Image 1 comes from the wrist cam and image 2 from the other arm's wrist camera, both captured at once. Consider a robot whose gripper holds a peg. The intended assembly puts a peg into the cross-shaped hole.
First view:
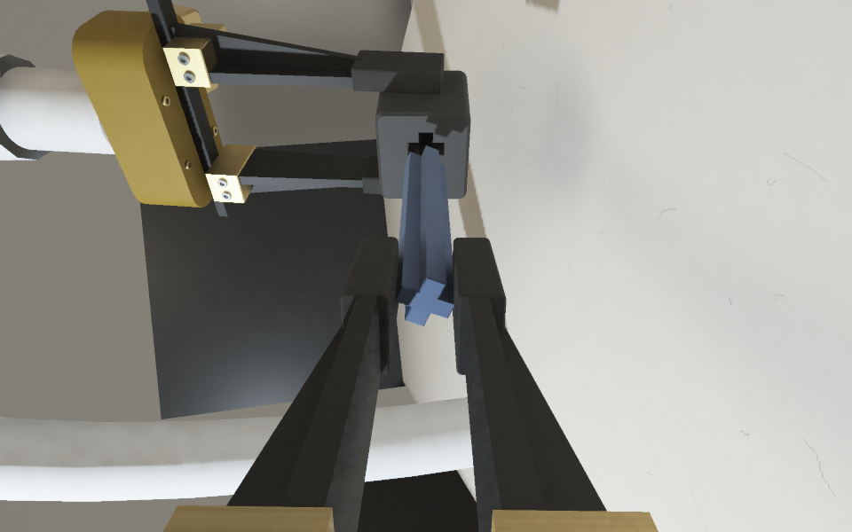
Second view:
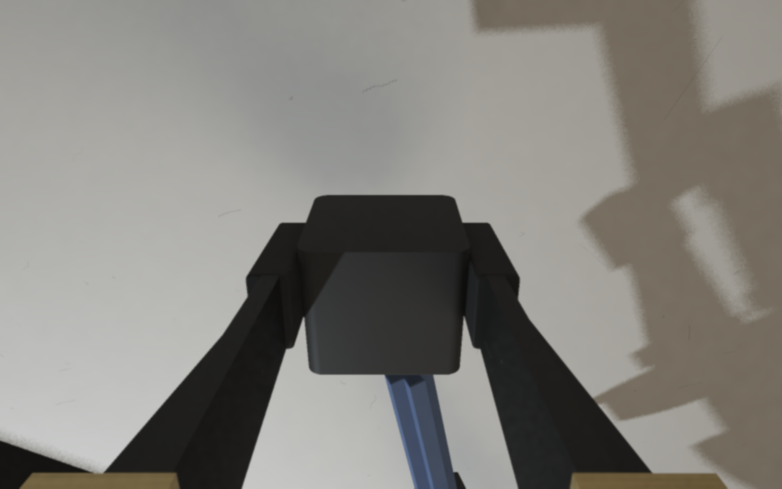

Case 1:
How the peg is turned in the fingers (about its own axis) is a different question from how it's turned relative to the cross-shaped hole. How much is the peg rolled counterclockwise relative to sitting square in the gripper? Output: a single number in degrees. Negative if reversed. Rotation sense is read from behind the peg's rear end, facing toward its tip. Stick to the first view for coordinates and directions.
-22
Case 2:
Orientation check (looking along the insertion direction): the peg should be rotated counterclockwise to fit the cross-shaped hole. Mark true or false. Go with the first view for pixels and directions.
True
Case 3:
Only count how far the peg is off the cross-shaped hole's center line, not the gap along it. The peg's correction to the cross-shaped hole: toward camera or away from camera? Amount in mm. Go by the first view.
Away from camera, 2.3 mm.
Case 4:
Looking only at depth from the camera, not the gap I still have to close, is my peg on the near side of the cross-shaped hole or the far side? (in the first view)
It's on the near side.
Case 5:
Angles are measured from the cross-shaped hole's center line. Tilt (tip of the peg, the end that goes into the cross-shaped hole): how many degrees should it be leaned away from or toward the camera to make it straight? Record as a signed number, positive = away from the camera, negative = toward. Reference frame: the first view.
-11°
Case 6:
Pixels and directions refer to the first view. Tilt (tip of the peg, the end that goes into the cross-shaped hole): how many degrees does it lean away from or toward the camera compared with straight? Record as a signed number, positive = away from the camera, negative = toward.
11°
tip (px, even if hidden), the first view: x=425, y=164
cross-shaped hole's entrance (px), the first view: x=425, y=149
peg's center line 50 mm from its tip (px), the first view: x=425, y=220
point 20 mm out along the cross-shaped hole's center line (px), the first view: x=425, y=175
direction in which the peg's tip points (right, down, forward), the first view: [0.00, -0.54, 0.84]
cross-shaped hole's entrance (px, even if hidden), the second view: x=401, y=333
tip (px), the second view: x=407, y=369
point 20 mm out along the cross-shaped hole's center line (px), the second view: x=400, y=380
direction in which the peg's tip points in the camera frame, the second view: [-0.19, -0.87, -0.45]
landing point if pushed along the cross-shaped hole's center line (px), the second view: x=408, y=333
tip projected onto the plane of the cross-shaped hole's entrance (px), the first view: x=425, y=144
